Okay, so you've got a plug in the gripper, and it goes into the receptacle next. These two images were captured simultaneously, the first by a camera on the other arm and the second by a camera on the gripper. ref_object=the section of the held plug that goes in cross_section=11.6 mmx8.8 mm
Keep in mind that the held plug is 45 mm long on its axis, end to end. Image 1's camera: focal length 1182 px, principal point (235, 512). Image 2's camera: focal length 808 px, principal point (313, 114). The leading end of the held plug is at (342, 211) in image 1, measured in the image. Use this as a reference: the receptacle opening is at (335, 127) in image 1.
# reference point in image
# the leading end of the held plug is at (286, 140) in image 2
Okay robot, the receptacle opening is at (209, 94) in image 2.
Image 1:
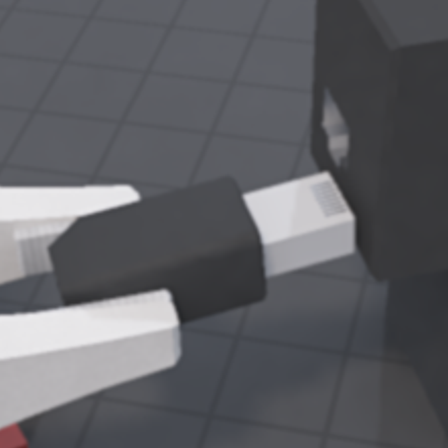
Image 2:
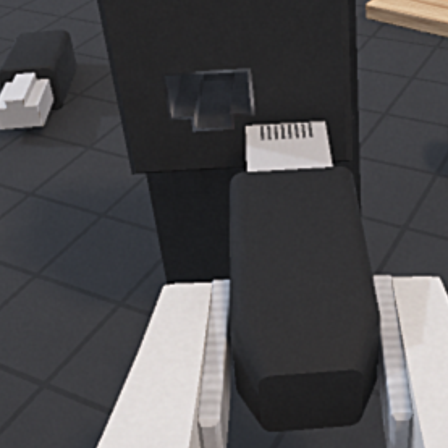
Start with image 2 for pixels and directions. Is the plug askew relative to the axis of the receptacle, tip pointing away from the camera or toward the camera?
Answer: toward
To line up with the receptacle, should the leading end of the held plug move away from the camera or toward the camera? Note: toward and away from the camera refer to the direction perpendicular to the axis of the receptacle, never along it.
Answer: toward
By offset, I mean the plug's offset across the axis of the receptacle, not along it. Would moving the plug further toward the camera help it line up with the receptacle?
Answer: Yes
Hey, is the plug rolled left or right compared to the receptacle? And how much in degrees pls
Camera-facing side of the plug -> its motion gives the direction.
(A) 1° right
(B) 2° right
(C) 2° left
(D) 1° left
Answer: B
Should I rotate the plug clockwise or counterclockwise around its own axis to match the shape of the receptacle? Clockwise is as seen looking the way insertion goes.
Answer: counterclockwise
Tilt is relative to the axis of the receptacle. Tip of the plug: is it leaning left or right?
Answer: Left.
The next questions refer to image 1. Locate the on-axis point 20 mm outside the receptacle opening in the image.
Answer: (211, 148)
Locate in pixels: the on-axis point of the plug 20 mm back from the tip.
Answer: (219, 246)
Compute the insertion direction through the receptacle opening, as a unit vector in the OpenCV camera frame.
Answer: [0.97, -0.20, 0.14]
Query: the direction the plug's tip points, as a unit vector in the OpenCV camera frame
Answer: [0.95, -0.29, 0.11]
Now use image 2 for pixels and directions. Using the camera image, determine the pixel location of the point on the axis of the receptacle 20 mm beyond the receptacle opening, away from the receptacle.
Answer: (196, 172)
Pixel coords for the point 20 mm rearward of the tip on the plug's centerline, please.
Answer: (295, 233)
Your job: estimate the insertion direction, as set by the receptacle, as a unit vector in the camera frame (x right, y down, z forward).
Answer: [-0.03, -0.51, 0.86]
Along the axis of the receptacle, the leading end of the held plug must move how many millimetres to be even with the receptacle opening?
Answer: 2.0 mm
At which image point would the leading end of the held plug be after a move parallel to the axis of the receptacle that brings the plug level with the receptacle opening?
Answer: (286, 133)
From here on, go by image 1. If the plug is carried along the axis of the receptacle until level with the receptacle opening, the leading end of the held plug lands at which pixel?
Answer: (354, 209)
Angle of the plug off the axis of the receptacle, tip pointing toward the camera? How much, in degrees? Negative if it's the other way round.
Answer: 0
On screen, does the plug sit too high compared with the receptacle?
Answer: No
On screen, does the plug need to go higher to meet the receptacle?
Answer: Yes
